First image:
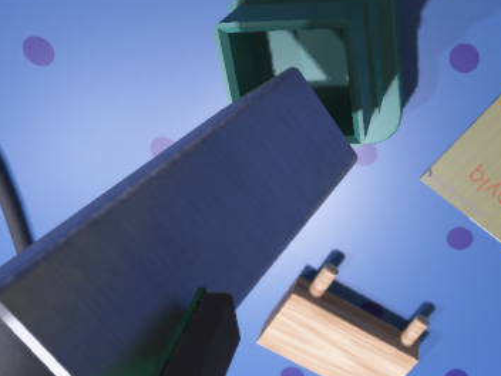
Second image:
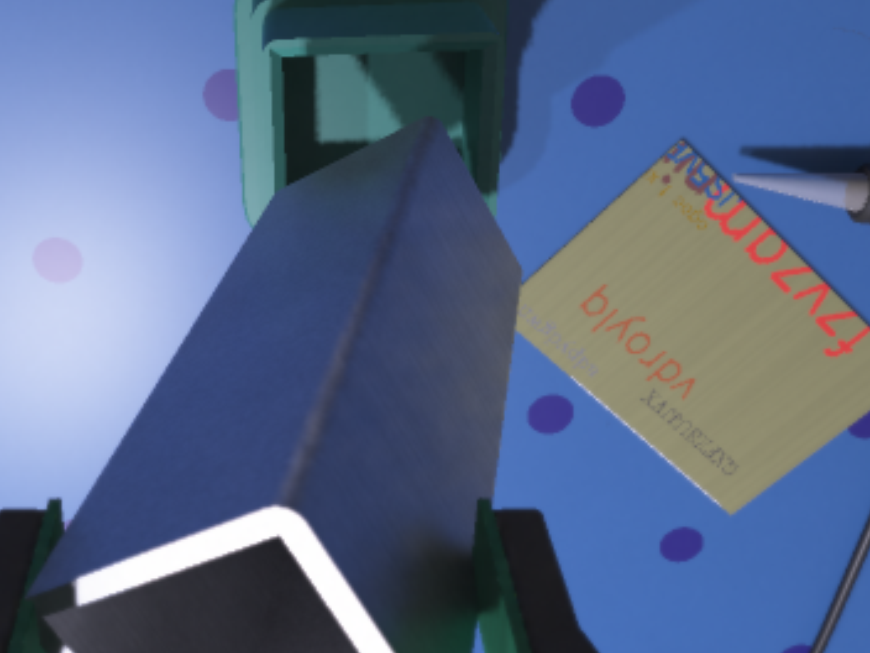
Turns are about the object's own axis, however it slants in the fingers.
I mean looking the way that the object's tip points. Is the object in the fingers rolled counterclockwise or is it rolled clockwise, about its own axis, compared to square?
counterclockwise
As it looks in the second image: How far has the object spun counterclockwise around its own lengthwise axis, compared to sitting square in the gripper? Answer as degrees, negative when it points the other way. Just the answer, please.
32.0
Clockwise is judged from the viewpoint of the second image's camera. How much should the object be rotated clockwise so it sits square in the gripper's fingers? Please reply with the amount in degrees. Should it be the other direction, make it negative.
32.0
